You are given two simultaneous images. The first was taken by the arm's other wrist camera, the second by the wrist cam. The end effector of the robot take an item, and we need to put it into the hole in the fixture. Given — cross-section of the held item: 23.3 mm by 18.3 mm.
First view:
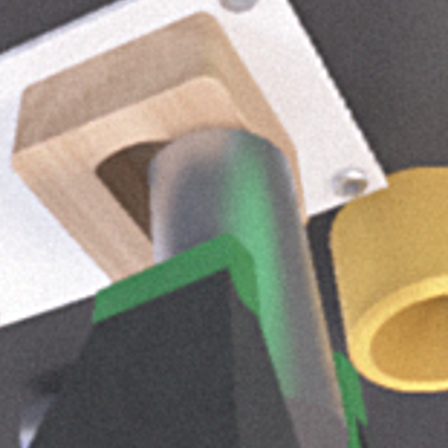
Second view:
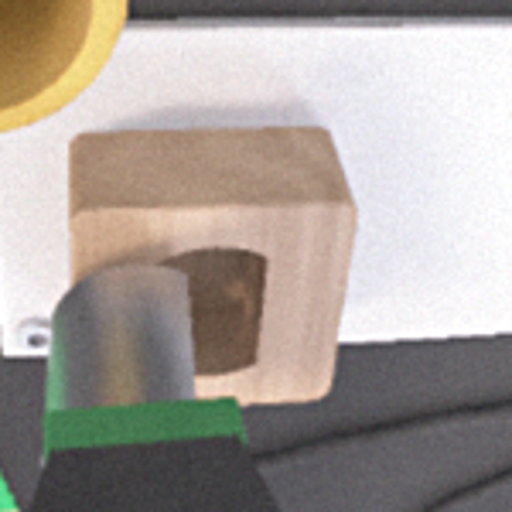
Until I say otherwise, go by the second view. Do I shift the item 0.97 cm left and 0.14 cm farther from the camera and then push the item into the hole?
No. That move goes the wrong way. Tilt the item's back end 3° right, pivoting on its tip. Turn it 4° clockwise, as seen from its back end. Shift the item 0.97 cm right and 0.14 cm farther from the camera. Then guide it straight in.
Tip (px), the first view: (218, 186)
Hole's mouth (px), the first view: (162, 195)
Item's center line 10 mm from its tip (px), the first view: (224, 231)
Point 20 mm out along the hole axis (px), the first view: (163, 292)
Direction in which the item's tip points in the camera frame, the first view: [-0.11, -0.56, 0.82]
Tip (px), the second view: (138, 331)
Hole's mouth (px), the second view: (210, 315)
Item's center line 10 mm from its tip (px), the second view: (140, 386)
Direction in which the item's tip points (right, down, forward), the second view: [-0.04, -0.57, 0.82]
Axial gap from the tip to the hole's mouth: 0.26 cm
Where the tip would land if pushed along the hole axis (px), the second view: (136, 317)
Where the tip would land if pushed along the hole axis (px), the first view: (217, 174)
